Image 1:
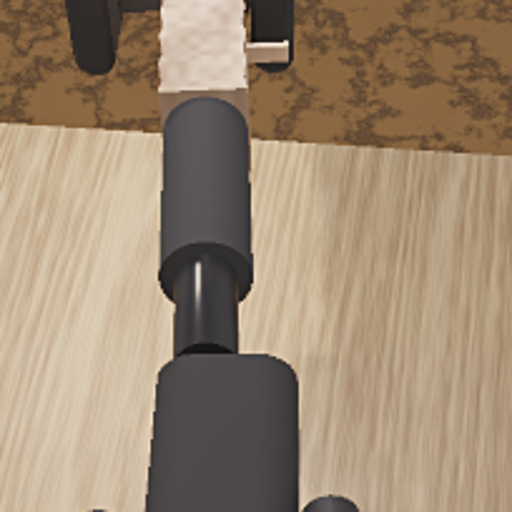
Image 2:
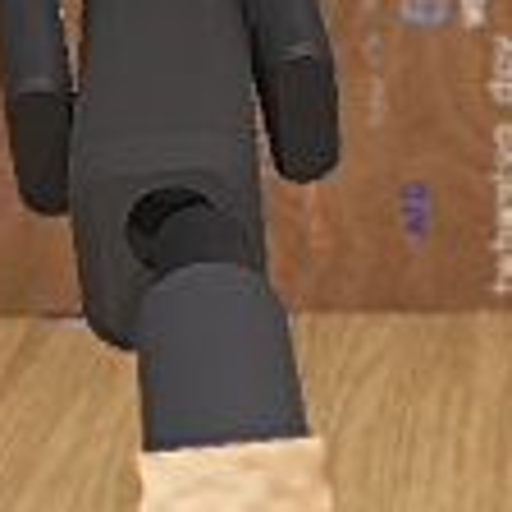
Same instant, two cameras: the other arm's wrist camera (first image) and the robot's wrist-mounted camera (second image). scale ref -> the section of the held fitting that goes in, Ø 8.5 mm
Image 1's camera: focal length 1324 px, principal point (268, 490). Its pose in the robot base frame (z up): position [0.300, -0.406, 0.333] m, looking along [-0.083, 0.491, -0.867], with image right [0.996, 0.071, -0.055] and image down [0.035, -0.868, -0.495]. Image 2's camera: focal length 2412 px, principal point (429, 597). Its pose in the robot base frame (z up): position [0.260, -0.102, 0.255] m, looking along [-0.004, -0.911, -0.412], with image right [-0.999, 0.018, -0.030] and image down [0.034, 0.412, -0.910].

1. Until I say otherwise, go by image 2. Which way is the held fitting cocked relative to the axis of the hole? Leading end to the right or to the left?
left
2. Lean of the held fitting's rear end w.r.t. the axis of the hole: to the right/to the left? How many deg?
right, 2°
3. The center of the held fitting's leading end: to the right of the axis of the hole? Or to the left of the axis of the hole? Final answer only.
right
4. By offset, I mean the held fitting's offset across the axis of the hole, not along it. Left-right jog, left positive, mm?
2.4 mm
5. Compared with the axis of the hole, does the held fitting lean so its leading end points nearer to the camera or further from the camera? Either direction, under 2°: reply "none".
none
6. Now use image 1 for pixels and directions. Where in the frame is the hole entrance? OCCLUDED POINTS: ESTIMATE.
(223, 387)
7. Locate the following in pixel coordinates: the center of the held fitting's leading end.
(206, 365)
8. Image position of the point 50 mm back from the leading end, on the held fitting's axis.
(205, 127)
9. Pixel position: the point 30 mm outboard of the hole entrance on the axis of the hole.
(231, 231)
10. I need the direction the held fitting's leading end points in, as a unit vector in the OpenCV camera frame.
[0.03, 0.78, -0.63]
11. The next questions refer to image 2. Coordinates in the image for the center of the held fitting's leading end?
(202, 248)
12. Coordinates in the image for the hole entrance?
(175, 231)
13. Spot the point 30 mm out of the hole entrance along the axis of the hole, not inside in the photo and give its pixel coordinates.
(176, 395)
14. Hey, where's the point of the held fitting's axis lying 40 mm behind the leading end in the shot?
(230, 477)
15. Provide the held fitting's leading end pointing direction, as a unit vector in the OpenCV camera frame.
[-0.13, -0.54, 0.83]
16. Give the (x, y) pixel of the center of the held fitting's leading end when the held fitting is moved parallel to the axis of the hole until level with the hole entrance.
(201, 229)
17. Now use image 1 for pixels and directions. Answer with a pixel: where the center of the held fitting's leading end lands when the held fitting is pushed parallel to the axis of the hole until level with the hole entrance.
(204, 387)
